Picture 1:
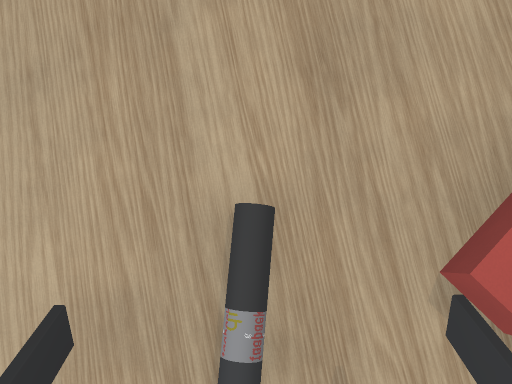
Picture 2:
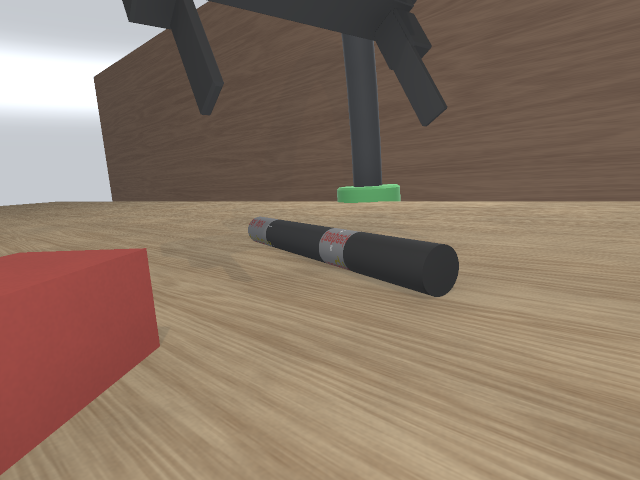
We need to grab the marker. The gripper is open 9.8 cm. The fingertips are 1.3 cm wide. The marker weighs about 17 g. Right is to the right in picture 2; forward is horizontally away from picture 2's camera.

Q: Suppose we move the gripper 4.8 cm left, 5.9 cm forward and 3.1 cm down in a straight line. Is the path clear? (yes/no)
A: yes
